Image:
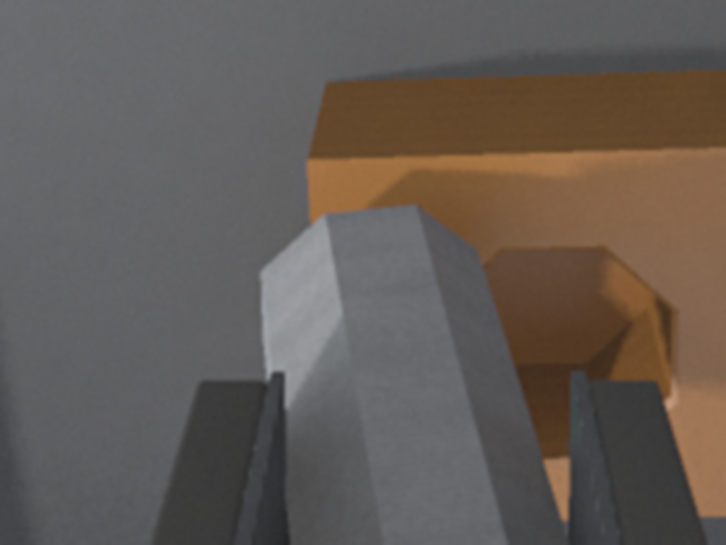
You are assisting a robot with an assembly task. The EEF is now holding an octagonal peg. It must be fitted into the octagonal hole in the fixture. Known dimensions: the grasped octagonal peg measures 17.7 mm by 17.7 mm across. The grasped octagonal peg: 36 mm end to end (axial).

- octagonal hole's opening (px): (555, 359)
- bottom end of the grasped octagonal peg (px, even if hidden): (368, 285)
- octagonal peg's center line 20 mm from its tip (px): (408, 480)
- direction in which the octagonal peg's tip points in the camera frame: [-0.18, -0.45, 0.87]
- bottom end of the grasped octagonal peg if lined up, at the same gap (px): (557, 376)
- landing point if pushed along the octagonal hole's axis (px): (370, 270)

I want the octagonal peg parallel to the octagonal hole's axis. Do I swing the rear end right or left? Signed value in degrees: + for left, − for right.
11

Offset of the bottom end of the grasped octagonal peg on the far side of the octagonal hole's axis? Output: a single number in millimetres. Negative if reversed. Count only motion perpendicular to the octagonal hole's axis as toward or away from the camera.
-8.6

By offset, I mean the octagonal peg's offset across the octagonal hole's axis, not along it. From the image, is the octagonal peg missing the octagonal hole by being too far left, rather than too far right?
Yes

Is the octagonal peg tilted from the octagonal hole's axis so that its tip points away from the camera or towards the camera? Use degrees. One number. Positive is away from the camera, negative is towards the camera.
-14
